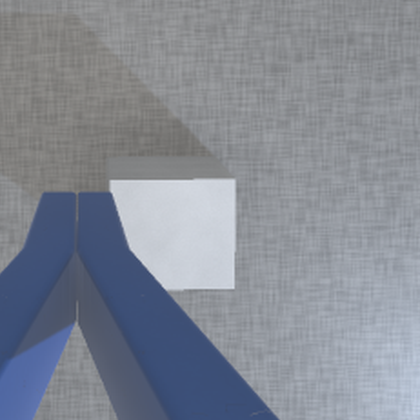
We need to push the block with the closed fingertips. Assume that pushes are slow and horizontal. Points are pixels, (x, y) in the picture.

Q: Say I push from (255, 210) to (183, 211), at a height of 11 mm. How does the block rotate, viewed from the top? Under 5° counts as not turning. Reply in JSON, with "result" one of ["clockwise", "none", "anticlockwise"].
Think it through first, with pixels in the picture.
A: In the picture, it goes mostly left.
The center of mass is at (166, 218). Projected to the push's height, it's at (163, 211).
The push's line passes through the center of mass.
Pushing left, through the center of mass, slides it with almost no turn.
Answer: {"result": "none"}
